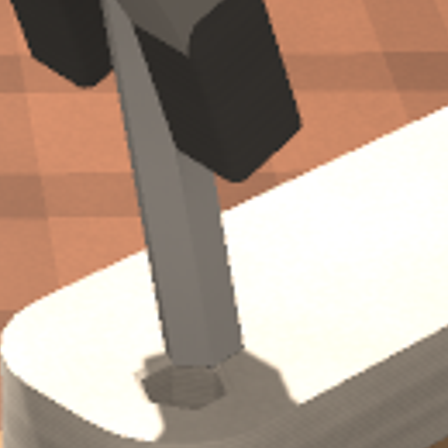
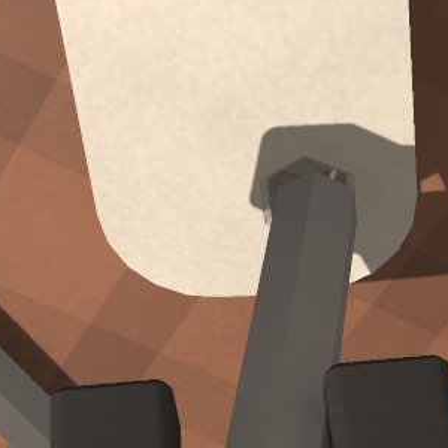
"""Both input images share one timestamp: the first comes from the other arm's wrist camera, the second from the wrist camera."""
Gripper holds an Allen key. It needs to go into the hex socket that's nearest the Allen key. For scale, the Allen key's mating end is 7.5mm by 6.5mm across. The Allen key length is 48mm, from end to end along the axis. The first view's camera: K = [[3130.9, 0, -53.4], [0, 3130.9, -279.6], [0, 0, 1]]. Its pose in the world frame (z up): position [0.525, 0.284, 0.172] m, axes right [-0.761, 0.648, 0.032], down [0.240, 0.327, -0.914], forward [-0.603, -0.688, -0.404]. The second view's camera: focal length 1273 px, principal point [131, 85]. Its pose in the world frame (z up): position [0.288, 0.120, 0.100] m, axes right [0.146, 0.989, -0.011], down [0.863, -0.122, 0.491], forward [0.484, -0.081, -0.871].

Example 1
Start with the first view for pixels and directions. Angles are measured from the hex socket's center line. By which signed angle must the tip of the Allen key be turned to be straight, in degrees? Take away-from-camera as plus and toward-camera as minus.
+2°
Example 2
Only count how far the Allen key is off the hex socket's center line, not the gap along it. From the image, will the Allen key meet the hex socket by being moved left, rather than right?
Yes
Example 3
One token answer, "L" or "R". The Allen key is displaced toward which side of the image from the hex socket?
R
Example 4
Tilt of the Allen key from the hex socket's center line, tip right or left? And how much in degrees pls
9° right
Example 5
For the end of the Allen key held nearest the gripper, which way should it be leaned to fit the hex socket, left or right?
right
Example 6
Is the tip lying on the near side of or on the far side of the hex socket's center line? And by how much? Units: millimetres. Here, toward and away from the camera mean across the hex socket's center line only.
1 mm to the far side
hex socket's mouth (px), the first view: [183, 381]
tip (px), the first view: [204, 351]
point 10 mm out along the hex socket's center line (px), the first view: [183, 283]
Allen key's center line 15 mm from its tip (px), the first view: [177, 200]
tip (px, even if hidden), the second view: [318, 201]
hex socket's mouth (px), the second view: [308, 199]
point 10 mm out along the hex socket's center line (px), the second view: [311, 269]
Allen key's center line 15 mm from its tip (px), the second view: [297, 327]
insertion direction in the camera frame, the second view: [0.10, -0.50, 0.86]
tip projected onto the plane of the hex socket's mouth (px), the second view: [317, 183]
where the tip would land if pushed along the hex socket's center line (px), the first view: [204, 378]
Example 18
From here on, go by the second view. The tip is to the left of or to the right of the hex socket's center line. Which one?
right
